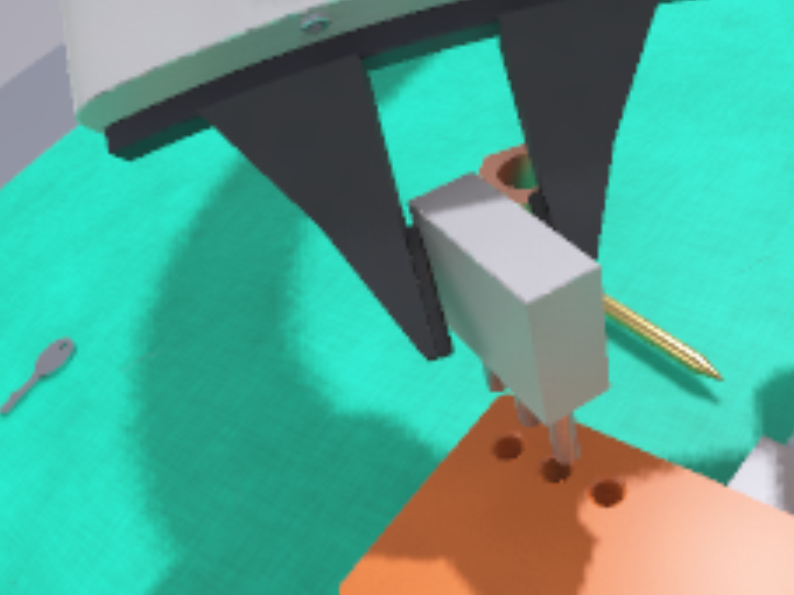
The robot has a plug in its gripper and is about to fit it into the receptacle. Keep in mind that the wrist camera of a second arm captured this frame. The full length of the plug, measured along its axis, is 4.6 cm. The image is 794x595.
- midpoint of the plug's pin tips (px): (530, 417)
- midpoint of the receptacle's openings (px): (555, 467)
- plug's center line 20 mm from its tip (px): (516, 345)
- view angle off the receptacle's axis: 37°
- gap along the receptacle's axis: 0.008 m
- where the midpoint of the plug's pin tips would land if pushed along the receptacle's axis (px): (536, 441)
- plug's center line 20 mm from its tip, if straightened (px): (513, 346)

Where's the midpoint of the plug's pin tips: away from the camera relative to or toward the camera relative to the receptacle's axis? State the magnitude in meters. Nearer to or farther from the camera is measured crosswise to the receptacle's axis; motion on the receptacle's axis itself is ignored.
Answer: away, 0.008 m

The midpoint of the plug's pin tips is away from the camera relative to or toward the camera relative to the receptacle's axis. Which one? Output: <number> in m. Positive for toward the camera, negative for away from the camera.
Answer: -0.008

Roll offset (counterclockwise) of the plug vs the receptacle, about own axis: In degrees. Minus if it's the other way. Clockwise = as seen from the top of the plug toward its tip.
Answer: -21

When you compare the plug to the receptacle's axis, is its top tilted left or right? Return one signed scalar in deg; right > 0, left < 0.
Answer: +2

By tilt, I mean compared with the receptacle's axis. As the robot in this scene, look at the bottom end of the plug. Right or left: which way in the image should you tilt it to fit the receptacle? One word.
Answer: right

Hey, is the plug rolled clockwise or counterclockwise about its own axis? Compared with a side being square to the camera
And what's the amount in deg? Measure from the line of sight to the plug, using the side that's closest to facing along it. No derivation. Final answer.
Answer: counterclockwise, 26°

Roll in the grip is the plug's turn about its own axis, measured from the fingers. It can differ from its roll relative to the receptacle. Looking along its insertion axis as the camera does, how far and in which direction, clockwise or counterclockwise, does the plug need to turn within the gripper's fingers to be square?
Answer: It needs to turn 22° clockwise in the fingers.

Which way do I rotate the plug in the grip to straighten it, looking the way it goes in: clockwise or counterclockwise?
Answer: clockwise
